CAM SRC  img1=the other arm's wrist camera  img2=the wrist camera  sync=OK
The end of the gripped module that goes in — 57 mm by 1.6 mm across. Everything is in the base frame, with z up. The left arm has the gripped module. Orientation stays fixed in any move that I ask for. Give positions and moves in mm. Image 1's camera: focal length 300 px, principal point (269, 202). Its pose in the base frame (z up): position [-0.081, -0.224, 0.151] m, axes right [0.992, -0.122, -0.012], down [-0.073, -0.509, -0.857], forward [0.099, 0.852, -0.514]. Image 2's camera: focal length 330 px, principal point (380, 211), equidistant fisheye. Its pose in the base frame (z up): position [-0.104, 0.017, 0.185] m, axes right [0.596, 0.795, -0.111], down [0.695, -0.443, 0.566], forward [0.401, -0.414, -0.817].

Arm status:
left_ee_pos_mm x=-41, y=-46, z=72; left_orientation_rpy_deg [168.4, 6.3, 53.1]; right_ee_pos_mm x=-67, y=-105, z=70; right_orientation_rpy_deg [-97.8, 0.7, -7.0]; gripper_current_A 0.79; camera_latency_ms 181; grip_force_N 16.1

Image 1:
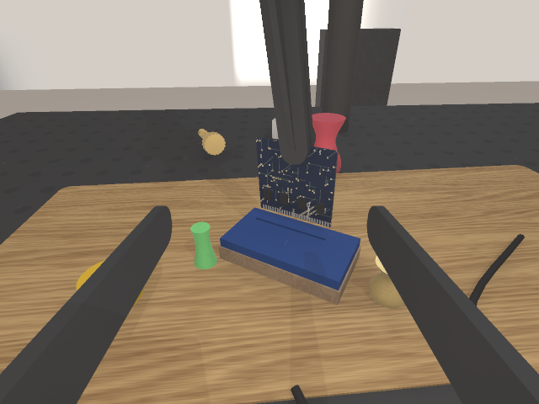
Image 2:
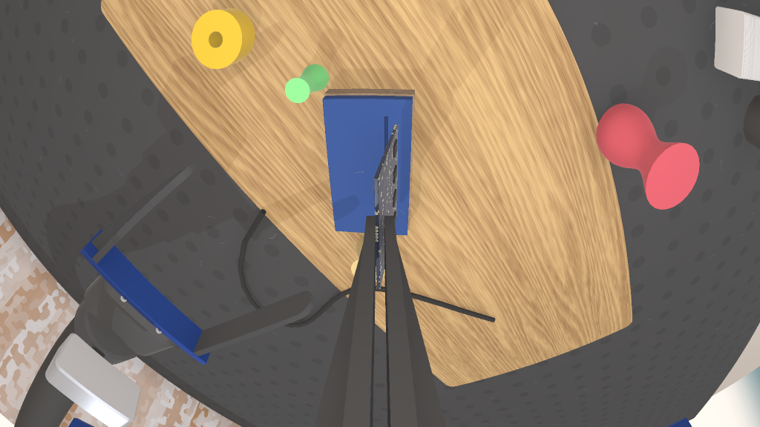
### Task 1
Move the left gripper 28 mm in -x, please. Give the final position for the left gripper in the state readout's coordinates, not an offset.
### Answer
x=-69, y=-46, z=72
